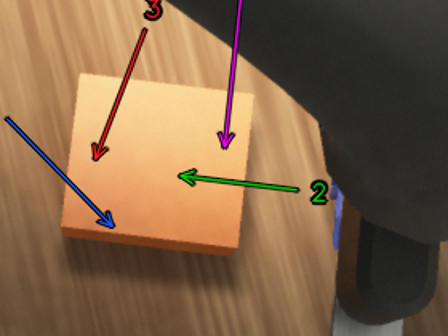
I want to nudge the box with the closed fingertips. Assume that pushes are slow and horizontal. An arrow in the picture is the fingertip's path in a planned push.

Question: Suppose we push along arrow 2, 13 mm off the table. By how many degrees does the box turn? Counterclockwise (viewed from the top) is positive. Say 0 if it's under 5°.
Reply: 0
